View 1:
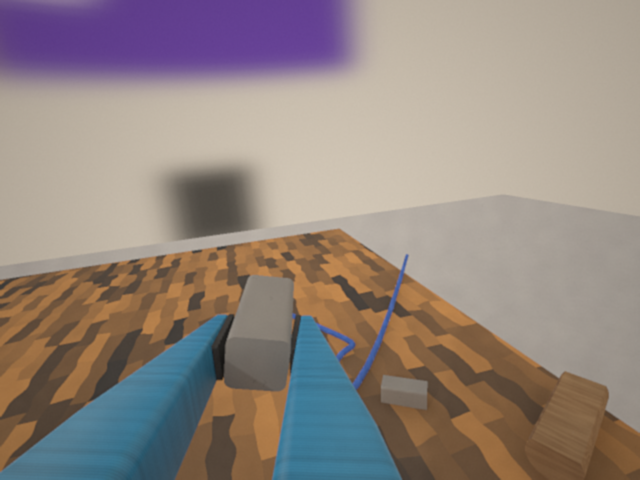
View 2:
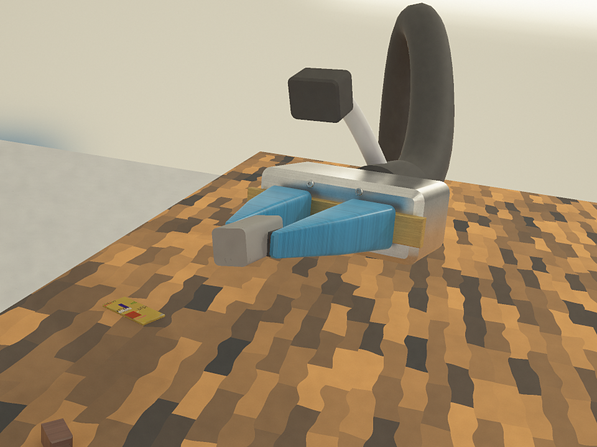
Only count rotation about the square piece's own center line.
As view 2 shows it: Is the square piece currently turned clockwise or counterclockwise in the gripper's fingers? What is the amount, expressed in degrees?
counterclockwise, 9 degrees
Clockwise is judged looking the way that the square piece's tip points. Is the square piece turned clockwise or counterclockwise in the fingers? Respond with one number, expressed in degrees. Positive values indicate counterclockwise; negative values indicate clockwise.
-9
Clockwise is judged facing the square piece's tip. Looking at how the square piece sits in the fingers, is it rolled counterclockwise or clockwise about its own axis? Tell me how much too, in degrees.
counterclockwise, 9 degrees
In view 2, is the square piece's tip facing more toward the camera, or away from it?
toward
